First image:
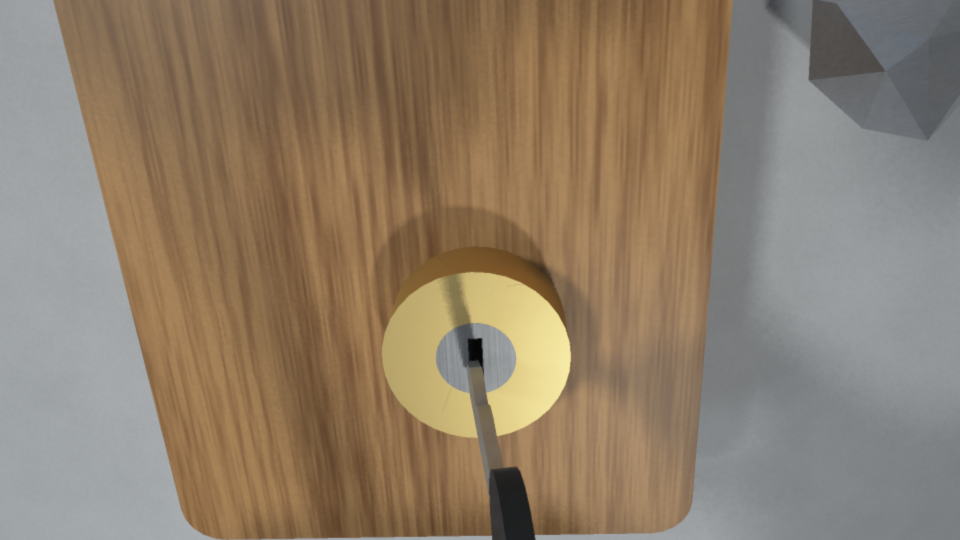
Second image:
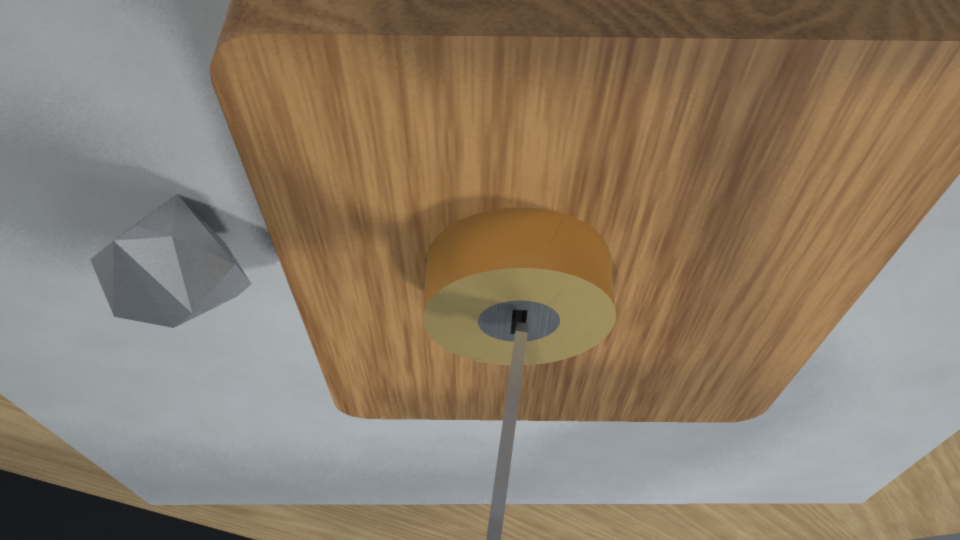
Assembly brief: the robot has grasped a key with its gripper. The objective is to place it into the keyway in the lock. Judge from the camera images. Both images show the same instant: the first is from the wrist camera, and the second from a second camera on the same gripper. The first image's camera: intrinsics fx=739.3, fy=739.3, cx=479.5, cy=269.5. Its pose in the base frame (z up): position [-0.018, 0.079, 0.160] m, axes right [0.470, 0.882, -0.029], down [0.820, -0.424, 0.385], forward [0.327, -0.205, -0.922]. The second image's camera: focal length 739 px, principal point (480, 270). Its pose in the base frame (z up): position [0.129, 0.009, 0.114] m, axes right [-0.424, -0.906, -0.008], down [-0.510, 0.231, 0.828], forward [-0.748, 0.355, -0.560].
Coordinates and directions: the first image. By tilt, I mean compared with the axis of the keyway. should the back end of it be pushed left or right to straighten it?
left
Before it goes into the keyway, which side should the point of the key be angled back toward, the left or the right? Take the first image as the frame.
It should be angled back toward the right.
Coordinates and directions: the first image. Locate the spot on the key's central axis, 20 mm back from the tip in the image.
(487, 437)
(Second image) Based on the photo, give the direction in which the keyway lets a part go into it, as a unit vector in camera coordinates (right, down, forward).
[0.01, -0.83, 0.56]
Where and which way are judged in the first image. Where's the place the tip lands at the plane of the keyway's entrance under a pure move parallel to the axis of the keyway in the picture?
(473, 363)
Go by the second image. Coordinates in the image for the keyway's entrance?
(518, 321)
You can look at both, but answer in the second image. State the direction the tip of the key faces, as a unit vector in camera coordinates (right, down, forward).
[0.15, -0.83, 0.54]
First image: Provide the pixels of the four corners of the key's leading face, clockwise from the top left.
(466, 361), (478, 360), (478, 372), (467, 373)
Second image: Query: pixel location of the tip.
(522, 326)
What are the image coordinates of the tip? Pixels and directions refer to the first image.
(472, 366)
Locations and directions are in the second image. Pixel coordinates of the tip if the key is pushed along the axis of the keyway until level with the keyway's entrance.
(522, 319)
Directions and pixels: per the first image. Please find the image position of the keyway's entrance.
(476, 359)
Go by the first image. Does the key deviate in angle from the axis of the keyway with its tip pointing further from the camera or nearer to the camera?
Further
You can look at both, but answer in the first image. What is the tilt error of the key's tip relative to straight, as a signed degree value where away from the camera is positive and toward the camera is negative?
+2°
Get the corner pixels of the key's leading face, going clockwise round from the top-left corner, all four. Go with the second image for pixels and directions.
(517, 322), (528, 323), (528, 330), (516, 328)
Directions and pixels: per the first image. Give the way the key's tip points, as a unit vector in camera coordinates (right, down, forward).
[-0.11, -0.36, 0.92]
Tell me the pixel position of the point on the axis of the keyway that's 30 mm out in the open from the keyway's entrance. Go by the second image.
(523, 510)
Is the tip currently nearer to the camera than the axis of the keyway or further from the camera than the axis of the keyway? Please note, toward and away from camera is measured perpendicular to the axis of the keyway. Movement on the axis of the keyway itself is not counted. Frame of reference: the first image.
Further
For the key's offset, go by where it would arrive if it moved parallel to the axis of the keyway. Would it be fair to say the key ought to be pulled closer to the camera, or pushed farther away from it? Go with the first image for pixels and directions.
pulled
